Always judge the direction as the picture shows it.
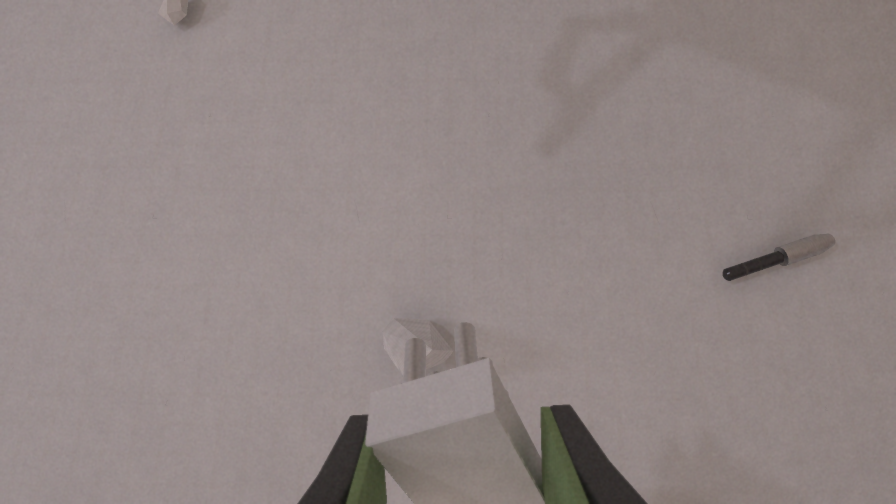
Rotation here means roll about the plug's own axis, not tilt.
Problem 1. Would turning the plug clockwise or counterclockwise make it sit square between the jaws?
Clockwise
